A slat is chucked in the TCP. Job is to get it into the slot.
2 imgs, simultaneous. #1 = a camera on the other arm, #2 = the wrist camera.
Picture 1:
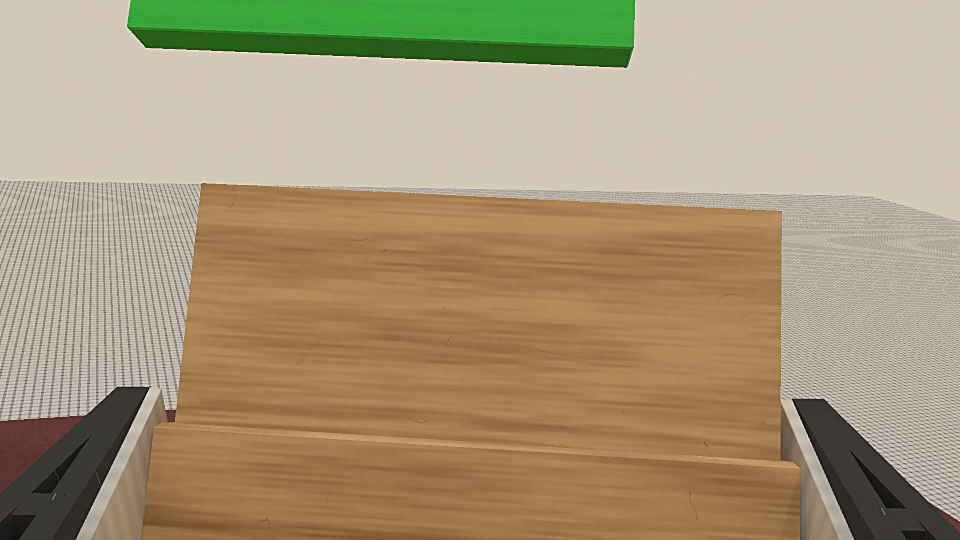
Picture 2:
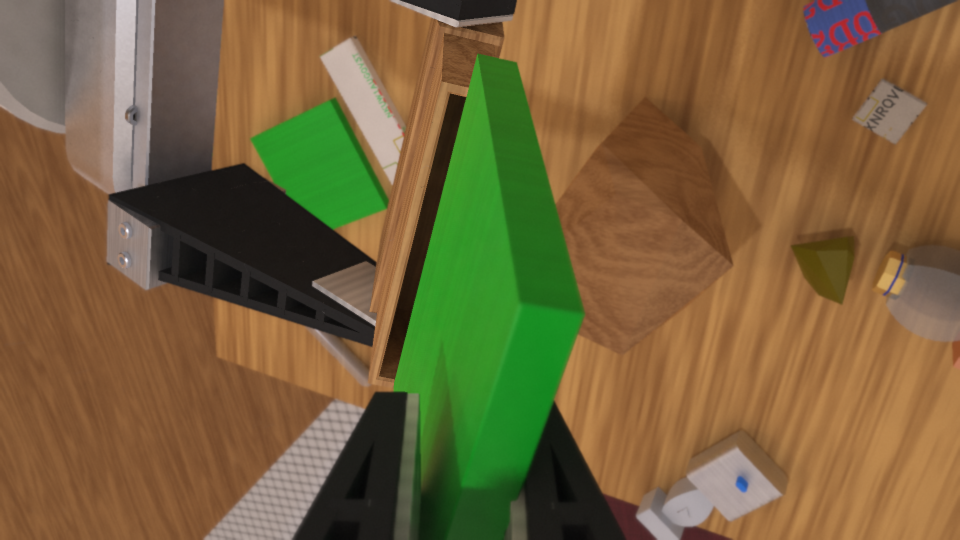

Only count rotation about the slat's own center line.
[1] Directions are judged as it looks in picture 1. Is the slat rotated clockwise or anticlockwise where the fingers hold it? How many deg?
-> Anticlockwise, 13°

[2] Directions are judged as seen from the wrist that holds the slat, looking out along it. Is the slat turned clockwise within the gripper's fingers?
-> Yes
